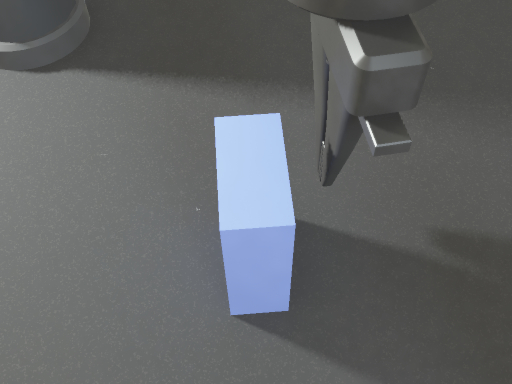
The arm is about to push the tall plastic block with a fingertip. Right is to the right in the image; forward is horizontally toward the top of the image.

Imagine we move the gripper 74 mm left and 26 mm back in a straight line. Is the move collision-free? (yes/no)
no
